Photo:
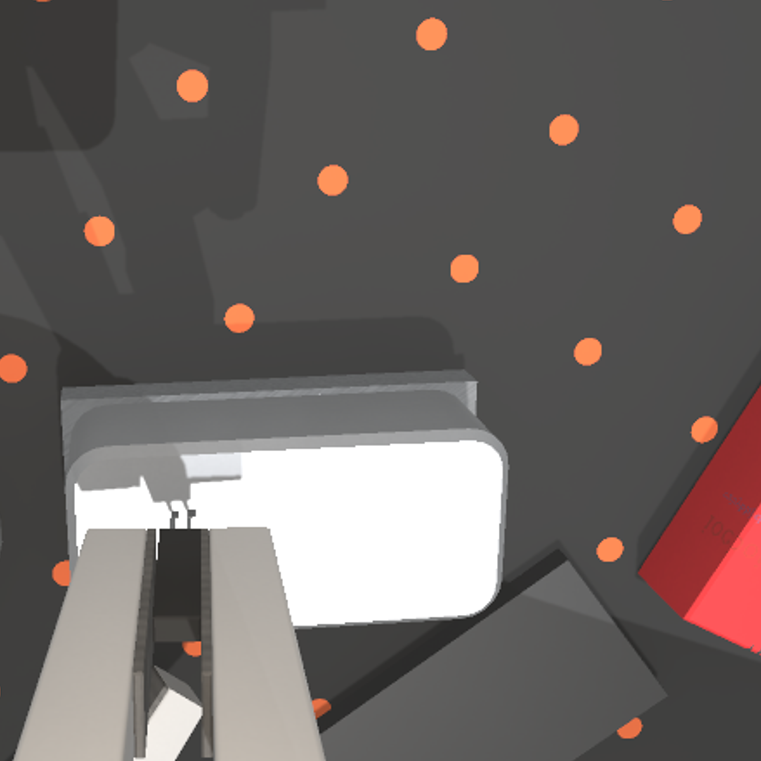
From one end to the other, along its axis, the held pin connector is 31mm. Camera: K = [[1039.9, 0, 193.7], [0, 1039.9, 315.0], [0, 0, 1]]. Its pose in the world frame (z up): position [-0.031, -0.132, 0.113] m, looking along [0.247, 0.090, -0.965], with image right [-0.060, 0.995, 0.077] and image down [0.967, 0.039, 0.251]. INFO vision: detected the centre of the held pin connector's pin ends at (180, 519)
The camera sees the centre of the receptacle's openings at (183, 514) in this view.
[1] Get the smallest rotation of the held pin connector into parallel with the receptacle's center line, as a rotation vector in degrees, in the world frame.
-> [-5, 0, 0]
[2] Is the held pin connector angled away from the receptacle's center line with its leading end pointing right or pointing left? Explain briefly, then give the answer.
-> Leading end at (180, 519)
30 mm back along its center line: (177, 624)
If it were straight, that would be at (196, 624)
The difference has a component of 19.1 px left
At about 7.98 px/mm, that's 19.1 / 7.98 = 2.4 mm
Its rear end leans asin(2.4 / 30) = 5° that way, so its leading end points right
Answer: right
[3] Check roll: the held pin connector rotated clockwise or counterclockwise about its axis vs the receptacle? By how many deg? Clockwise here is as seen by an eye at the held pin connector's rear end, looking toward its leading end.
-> clockwise, 1 degree
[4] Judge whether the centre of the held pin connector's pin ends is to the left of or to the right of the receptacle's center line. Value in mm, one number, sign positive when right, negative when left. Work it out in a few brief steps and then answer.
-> Leading end at (180, 519), receptacle at (183, 514)
Gap along the axis ≈ 1.9 mm
Pushed straight in, it lands at (179, 514)
Its miss has a component of 3.2 px left
Scale that way ≈ 6.45 px/mm
Offset = 3.2 / 6.45 = 0.5 mm
Answer: -0.5
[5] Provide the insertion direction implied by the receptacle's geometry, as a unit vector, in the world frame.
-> [0.00, 0.00, -1.00]
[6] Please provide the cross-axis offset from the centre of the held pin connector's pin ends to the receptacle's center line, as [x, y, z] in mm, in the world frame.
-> [0.0, 0.5, 0.0]
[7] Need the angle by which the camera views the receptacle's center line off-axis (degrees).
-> 26 degrees
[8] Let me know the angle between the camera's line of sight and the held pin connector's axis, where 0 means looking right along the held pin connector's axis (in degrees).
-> 26 degrees
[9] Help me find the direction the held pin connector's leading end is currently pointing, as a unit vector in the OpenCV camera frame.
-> [0.00, -0.25, 0.97]
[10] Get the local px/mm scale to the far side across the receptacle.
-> 5.9
